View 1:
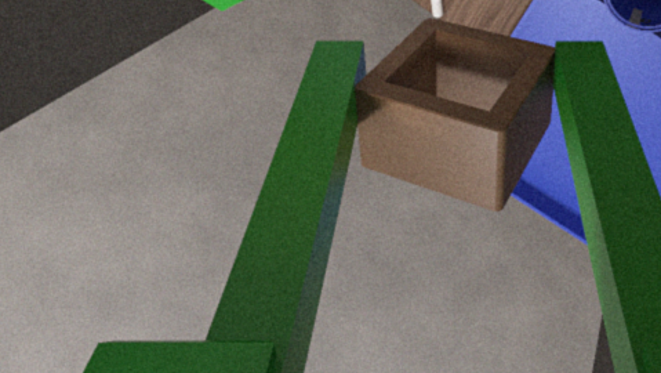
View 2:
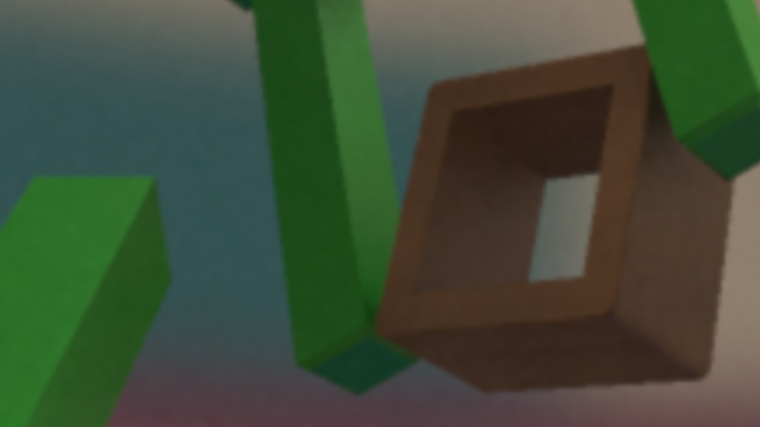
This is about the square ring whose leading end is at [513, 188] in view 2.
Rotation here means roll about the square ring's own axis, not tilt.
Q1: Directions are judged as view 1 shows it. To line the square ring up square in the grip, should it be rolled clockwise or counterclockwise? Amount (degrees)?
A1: counterclockwise, 25 degrees

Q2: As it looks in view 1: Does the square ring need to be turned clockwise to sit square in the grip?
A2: no

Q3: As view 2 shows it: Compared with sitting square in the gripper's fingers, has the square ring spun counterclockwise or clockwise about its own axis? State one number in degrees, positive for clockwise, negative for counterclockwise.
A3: 25
